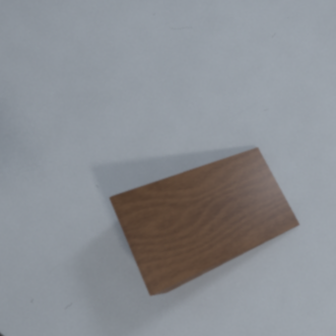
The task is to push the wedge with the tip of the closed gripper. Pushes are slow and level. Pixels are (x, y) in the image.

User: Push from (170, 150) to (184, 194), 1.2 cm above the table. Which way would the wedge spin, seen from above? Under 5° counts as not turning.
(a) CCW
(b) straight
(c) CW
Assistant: b
